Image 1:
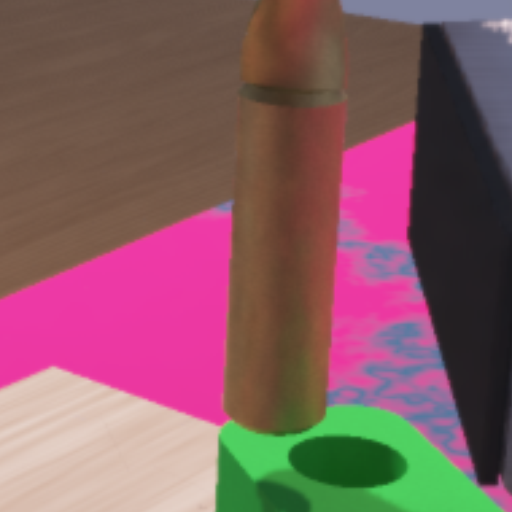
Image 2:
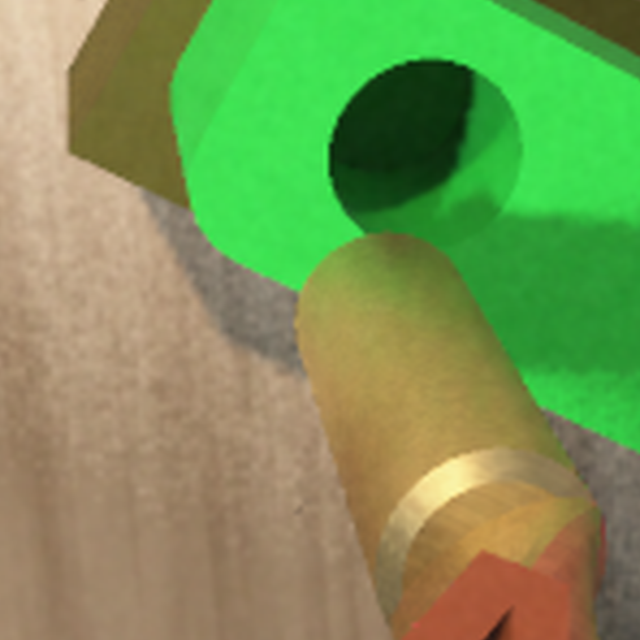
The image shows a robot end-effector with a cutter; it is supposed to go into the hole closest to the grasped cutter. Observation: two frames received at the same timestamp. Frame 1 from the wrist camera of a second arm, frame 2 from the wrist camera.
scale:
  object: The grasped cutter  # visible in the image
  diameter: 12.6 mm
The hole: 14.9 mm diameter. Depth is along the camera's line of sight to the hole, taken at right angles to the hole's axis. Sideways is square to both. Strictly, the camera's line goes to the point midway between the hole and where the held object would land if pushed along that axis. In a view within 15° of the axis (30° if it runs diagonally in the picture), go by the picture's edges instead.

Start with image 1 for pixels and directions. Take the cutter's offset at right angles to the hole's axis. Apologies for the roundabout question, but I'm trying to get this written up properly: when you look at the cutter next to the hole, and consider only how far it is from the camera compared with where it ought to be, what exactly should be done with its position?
Move it farther from the camera
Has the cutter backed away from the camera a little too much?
No
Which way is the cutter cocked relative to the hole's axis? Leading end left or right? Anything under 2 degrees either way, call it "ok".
ok
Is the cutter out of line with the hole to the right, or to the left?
left
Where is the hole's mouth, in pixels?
(347, 460)
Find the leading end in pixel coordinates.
(273, 418)
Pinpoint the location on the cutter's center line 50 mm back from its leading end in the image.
(297, 14)
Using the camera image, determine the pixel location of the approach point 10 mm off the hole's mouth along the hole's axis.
(352, 386)
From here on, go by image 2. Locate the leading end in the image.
(380, 311)
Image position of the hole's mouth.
(426, 155)
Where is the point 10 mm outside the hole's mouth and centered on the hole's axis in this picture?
(450, 191)
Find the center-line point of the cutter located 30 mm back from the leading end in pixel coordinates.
(455, 480)
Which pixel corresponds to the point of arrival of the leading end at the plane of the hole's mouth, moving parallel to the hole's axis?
(366, 281)
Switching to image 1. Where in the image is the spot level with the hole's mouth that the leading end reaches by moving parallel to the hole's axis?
(270, 471)
